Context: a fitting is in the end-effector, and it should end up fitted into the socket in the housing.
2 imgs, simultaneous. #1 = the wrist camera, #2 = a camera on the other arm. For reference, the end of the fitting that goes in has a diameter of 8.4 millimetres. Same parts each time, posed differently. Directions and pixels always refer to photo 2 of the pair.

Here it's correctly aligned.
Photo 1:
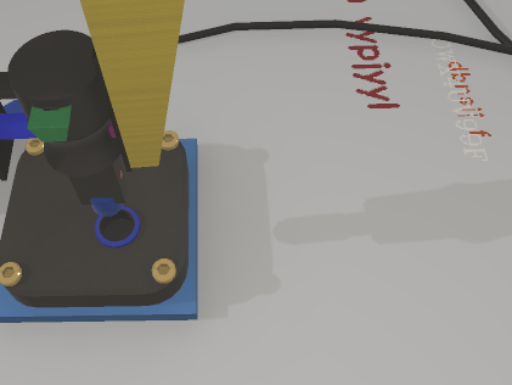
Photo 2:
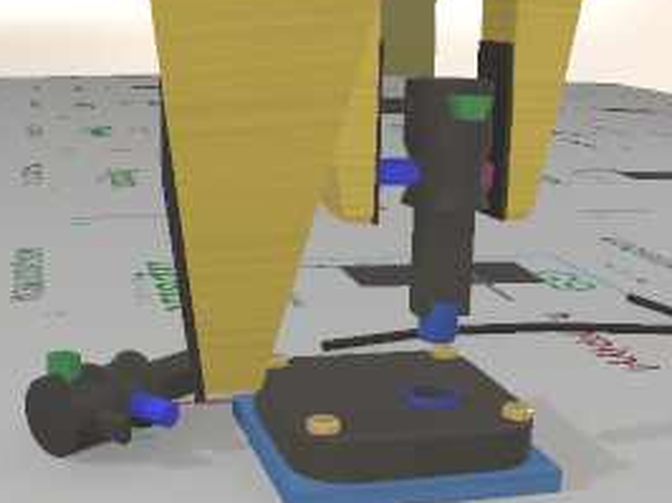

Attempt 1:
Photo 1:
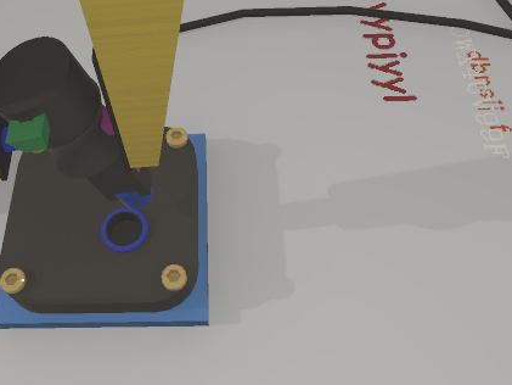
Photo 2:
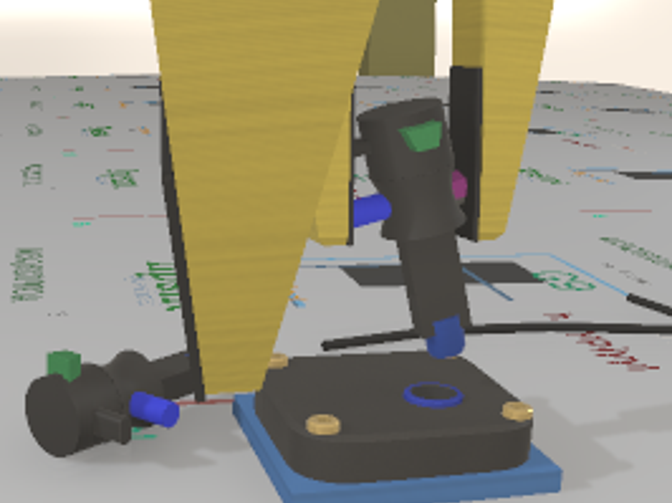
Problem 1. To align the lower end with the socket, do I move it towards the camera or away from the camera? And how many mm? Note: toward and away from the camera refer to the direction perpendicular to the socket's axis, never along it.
Towards, 7.0 mm
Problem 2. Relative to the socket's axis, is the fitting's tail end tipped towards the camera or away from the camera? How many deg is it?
Towards, 6.1 degrees
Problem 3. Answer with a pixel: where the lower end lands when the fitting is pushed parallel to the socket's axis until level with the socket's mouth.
(445, 382)

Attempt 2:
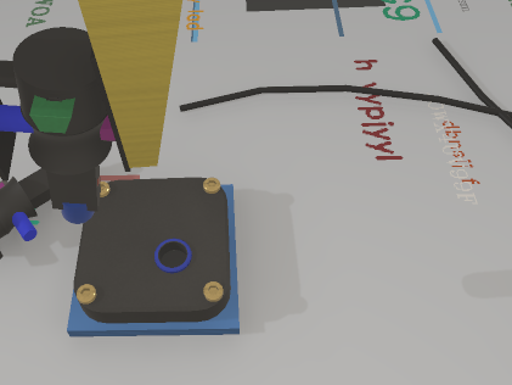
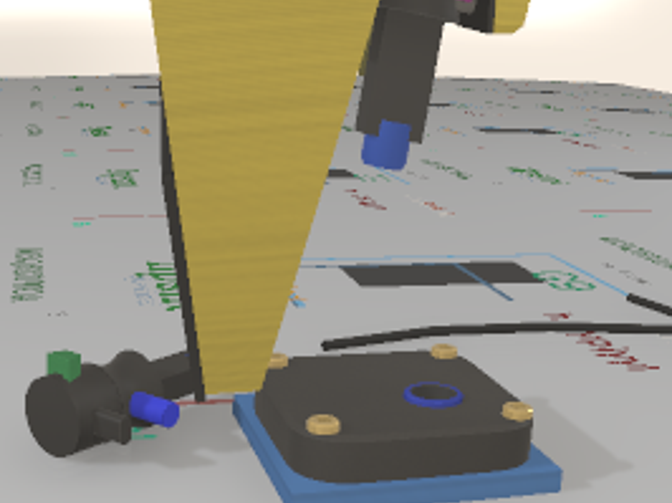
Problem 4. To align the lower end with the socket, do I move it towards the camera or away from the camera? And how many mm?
Away, 20.8 mm
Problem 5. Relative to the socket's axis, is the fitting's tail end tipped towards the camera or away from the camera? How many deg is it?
Away, 2.9 degrees
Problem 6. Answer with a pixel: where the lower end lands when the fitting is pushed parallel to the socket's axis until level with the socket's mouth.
(370, 423)

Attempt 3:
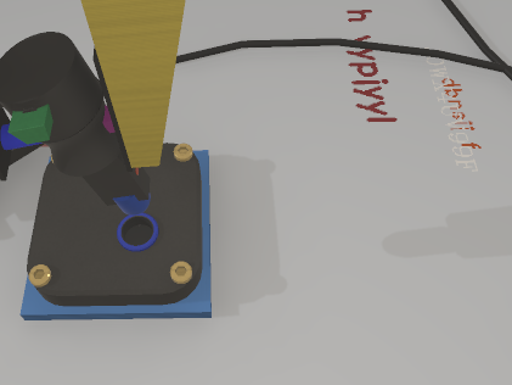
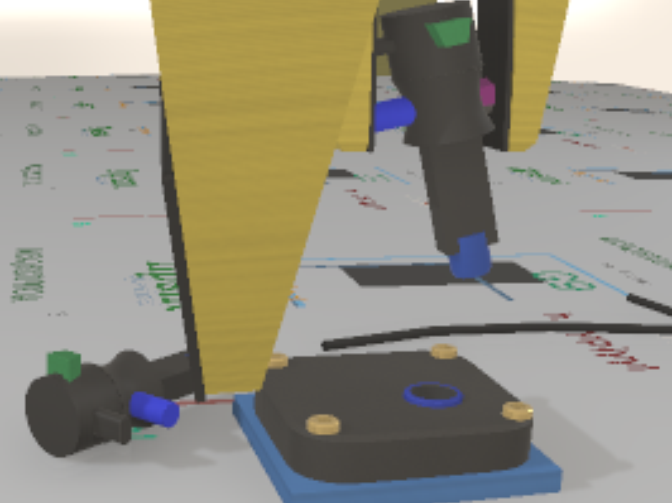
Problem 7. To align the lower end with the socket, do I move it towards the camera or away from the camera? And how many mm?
Away, 3.7 mm
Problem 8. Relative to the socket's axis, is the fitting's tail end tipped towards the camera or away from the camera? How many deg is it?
Towards, 5.0 degrees
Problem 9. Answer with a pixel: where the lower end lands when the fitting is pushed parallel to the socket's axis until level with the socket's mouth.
(462, 399)

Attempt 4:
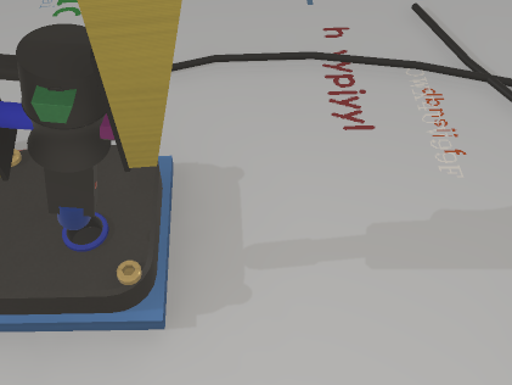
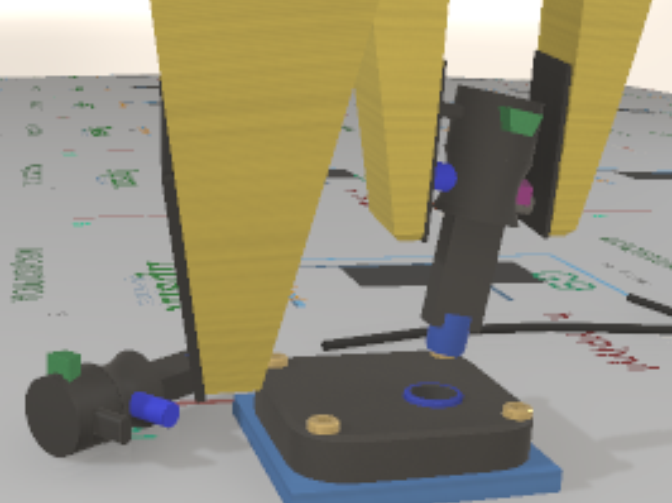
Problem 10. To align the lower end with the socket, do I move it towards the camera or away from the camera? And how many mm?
Away, 3.6 mm
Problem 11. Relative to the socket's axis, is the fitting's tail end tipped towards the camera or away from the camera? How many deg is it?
Away, 4.5 degrees
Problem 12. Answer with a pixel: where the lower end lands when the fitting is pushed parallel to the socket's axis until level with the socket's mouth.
(440, 398)

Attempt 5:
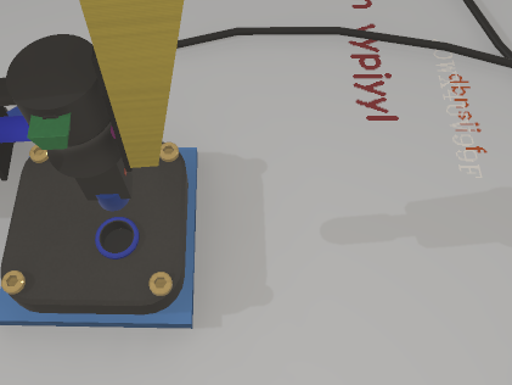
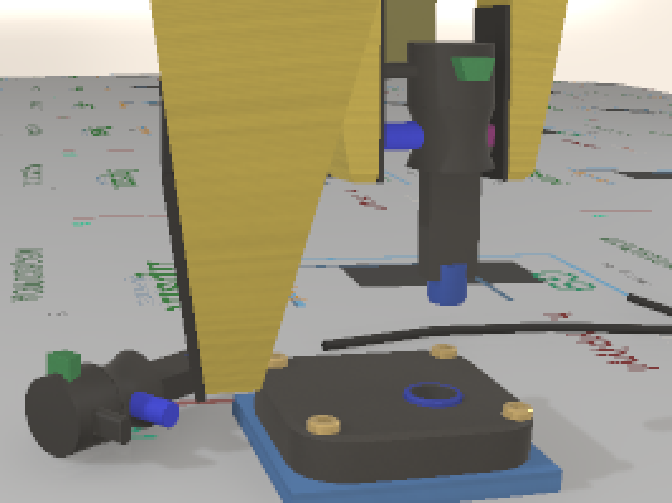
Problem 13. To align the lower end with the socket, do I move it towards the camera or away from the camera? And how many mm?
Towards, 3.6 mm
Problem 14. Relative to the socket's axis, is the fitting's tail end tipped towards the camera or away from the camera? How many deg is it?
Towards, 0.8 degrees
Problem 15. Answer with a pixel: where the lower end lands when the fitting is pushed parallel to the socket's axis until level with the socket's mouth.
(441, 386)
